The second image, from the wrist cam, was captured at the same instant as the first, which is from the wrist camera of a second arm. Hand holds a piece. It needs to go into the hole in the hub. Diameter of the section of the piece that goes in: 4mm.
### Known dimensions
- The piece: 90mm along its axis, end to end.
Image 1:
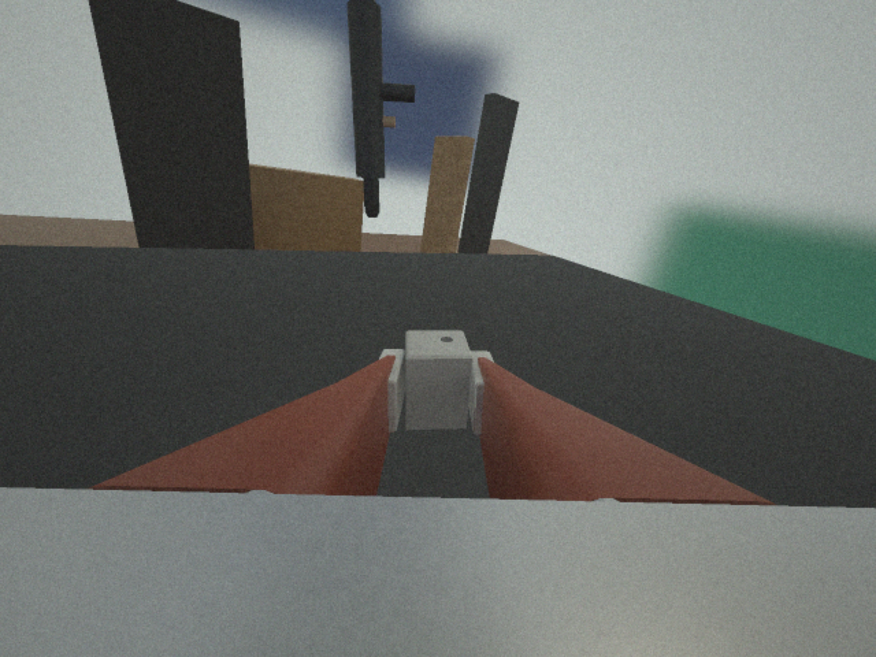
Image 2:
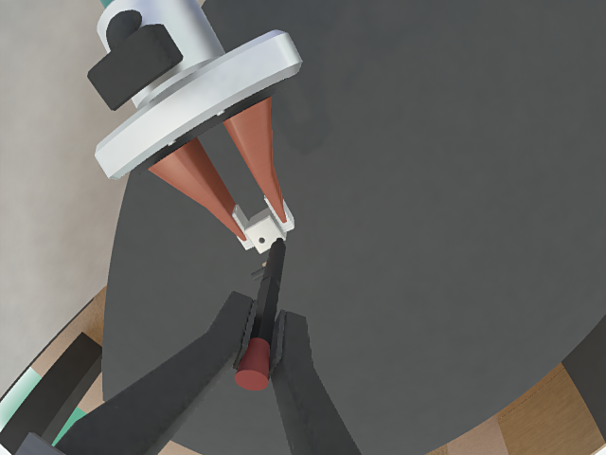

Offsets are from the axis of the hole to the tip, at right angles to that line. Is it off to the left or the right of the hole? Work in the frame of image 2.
right
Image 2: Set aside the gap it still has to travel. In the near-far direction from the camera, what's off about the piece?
It's too near the camera.
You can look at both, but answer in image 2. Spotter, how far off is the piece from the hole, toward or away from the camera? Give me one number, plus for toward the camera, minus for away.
+22 mm
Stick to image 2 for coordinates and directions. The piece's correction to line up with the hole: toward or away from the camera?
Away
